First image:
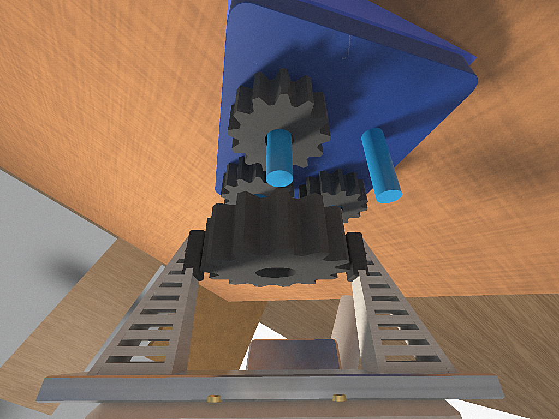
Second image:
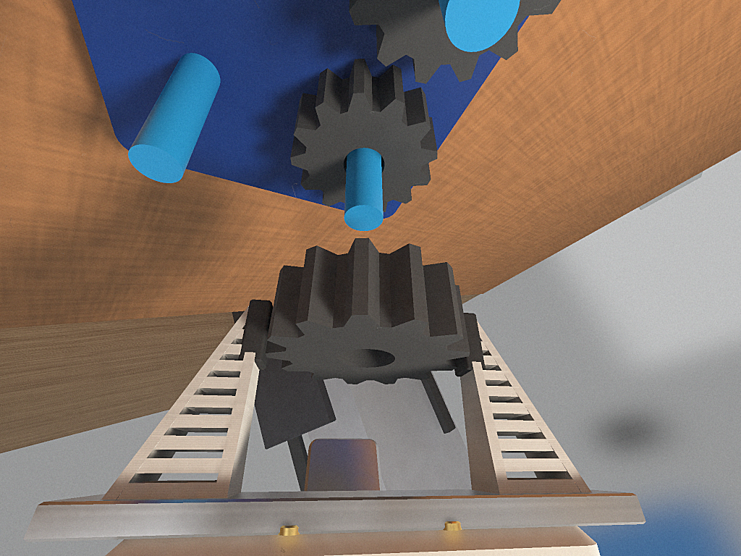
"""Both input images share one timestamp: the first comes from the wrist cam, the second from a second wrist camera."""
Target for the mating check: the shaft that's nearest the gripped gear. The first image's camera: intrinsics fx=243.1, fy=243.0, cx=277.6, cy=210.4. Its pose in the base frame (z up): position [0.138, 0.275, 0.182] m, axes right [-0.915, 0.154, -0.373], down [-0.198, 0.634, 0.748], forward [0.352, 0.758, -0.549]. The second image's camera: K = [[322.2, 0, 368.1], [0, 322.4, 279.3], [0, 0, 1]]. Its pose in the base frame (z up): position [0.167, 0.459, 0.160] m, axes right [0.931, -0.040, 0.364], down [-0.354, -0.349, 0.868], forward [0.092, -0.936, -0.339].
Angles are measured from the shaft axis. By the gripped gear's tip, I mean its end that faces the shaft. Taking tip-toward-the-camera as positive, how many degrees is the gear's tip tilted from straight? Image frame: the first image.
2 degrees

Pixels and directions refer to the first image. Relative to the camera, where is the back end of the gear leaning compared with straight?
Away from the camera

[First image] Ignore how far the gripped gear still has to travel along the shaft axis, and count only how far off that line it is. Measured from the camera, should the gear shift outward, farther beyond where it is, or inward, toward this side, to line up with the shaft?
Outward

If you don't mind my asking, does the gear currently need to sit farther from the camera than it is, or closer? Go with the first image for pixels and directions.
farther

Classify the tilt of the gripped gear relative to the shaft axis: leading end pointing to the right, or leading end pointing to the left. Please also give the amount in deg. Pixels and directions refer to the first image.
left, 1°
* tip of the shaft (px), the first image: [279, 179]
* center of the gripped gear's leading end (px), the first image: [275, 224]
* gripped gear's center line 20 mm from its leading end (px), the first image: [276, 269]
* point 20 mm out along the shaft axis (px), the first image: [279, 213]
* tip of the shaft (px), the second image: [363, 218]
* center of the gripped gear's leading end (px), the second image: [367, 295]
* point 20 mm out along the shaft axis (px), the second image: [363, 266]
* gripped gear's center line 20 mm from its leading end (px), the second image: [366, 354]
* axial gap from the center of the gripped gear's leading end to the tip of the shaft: 28 mm
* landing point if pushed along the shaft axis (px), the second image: [367, 227]
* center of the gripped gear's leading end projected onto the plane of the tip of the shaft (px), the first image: [275, 173]

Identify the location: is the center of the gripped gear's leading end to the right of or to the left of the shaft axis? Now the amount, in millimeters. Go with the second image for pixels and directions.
right, 1 mm
